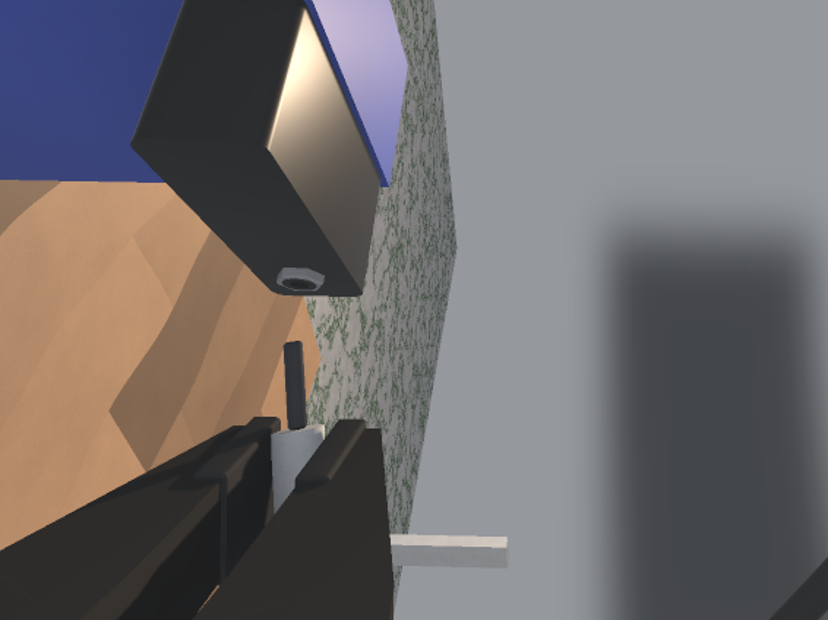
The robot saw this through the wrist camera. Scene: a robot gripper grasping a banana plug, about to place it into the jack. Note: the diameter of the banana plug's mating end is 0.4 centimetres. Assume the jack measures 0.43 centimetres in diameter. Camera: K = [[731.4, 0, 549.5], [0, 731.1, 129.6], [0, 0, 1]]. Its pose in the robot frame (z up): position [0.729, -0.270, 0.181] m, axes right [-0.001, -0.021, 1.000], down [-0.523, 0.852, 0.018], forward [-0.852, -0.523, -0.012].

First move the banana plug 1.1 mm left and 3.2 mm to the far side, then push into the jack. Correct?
No. That move goes the wrong way. Tilt the banana plug's tail end 15 degrees left and 13 degrees to the near side, pivoting on its tip. Move the banana plug 1.1 mm left and 3.2 mm to the near side. Then guide it straight in.

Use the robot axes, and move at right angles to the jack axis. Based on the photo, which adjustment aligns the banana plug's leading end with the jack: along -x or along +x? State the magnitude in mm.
+x, 3.3 mm

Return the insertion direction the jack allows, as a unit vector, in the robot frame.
[0.00, -1.00, 0.00]

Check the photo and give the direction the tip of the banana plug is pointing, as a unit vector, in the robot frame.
[0.29, -0.94, -0.16]
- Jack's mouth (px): (299, 284)
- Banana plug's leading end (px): (292, 341)
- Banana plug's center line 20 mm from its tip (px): (298, 439)
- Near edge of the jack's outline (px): (300, 281)
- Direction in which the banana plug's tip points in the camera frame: [-0.14, -0.96, 0.25]
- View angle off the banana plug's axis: 89 degrees

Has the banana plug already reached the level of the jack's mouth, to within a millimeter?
No
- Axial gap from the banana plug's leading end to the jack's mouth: 11.6 mm
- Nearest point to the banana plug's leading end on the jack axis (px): (288, 337)
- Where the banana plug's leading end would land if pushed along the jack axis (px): (303, 289)
